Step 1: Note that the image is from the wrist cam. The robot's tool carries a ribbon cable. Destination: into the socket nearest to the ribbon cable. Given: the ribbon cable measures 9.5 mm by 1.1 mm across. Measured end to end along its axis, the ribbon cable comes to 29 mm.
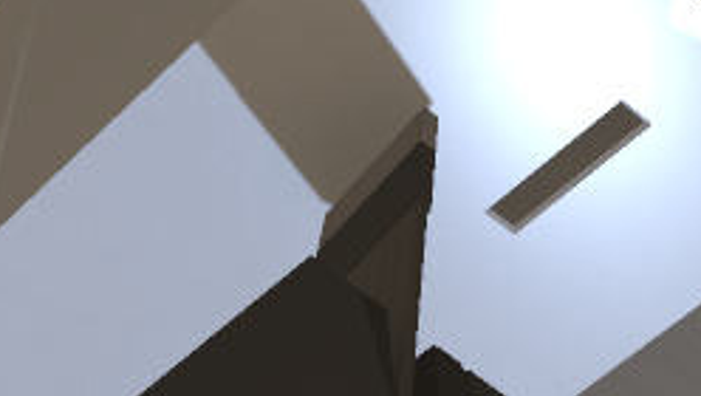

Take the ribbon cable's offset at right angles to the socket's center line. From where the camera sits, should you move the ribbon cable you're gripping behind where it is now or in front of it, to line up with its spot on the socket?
Behind
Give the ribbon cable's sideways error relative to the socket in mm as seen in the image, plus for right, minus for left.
-11 mm
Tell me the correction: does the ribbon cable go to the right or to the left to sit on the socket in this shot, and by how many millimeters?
To the right, 11 millimeters
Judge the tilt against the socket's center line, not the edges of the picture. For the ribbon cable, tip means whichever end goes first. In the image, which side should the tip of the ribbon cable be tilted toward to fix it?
Left
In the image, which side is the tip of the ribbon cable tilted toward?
Right
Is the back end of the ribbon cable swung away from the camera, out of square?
No
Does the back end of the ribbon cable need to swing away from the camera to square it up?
Yes
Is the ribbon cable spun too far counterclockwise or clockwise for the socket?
Counterclockwise
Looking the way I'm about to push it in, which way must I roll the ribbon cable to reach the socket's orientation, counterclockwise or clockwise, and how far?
Clockwise, 6.7°.
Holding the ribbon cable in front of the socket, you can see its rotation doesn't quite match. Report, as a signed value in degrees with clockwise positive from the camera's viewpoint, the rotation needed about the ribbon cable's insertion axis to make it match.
+6.7 degrees
